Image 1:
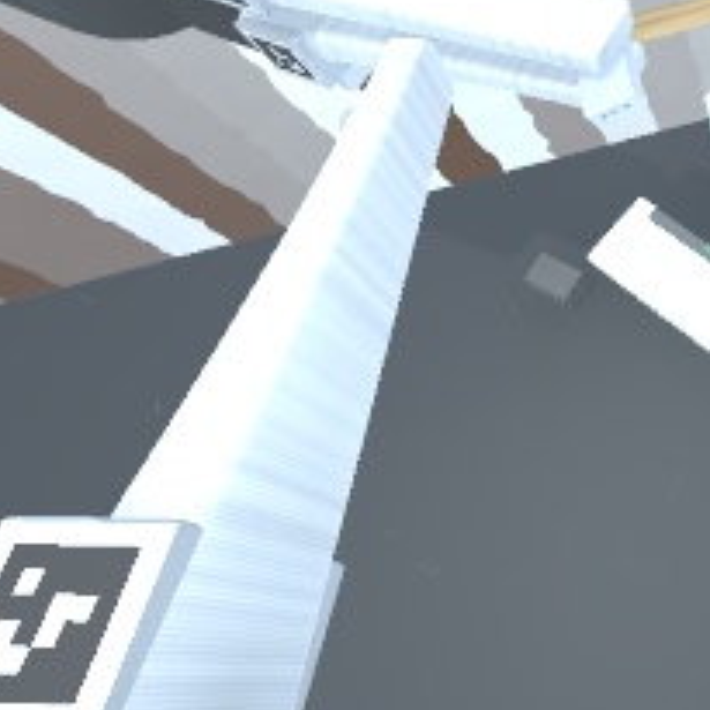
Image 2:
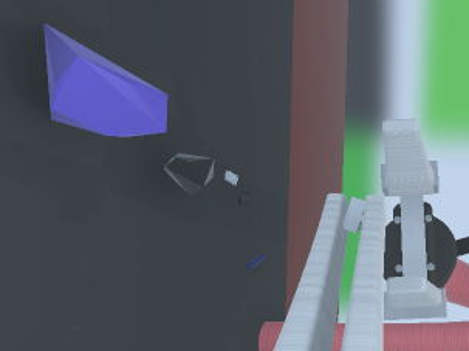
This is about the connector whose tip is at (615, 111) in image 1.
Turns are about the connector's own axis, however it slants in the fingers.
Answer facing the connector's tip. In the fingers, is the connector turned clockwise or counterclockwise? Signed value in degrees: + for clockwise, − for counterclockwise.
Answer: -18

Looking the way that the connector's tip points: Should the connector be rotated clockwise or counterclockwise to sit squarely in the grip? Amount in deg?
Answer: counterclockwise, 18 degrees
